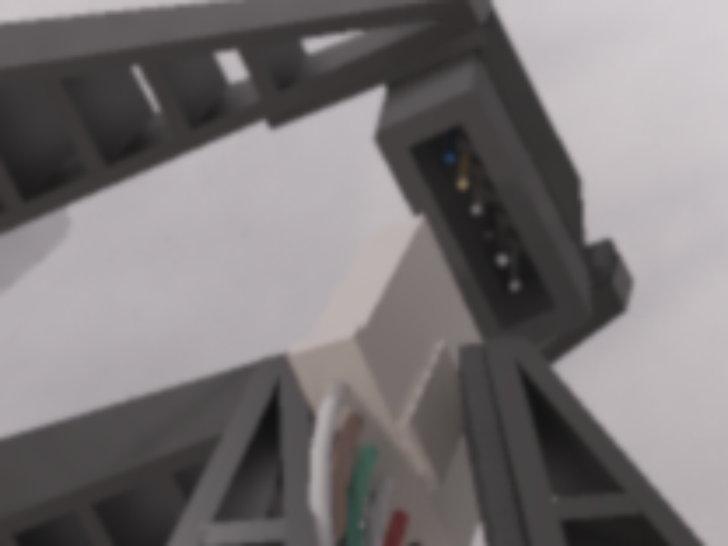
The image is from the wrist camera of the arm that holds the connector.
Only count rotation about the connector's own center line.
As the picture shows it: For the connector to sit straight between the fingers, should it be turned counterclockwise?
No

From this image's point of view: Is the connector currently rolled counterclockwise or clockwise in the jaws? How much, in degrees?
22 degrees counterclockwise

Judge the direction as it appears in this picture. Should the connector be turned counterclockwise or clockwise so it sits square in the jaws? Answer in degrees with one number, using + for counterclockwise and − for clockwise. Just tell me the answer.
-22

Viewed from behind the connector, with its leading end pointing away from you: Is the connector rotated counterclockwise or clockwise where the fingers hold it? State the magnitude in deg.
22 degrees counterclockwise
